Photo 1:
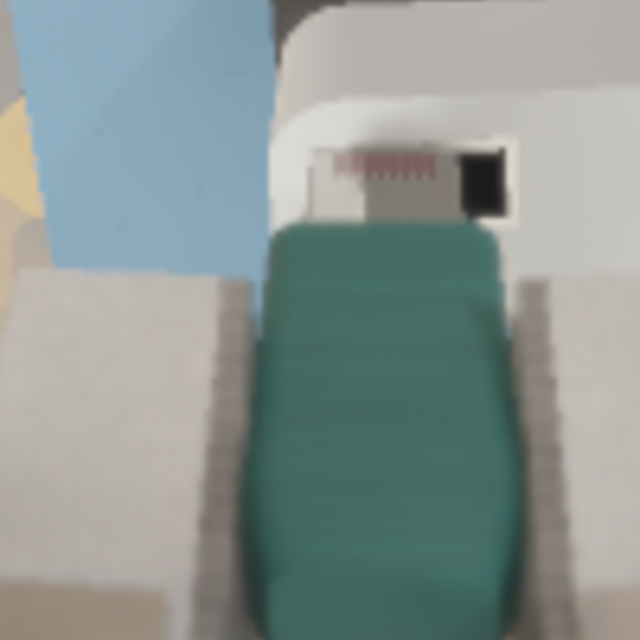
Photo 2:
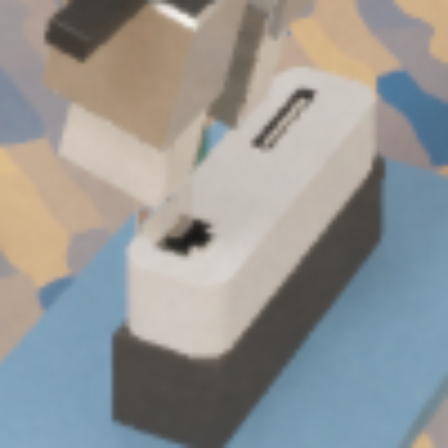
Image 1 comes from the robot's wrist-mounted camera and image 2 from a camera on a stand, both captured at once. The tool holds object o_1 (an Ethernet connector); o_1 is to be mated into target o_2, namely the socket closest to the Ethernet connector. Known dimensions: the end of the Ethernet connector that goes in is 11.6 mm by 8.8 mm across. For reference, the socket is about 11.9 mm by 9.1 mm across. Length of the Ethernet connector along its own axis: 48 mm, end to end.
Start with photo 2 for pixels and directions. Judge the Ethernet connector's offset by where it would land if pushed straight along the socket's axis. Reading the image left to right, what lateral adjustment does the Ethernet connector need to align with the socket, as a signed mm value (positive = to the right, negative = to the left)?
+5 mm
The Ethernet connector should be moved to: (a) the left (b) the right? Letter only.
b
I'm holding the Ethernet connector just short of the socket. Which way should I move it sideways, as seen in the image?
Right.
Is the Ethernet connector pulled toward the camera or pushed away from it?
pulled
